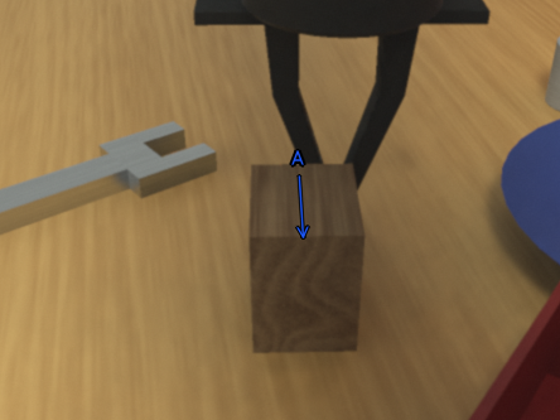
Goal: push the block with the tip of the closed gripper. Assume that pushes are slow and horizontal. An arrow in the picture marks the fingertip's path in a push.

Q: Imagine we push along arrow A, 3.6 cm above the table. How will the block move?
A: It slides along with almost no turn.

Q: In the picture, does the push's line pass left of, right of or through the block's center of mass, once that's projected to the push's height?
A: Through it

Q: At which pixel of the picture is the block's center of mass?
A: (303, 257)

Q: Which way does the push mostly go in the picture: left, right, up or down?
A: down

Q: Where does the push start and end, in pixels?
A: From (299, 175) to (303, 237)
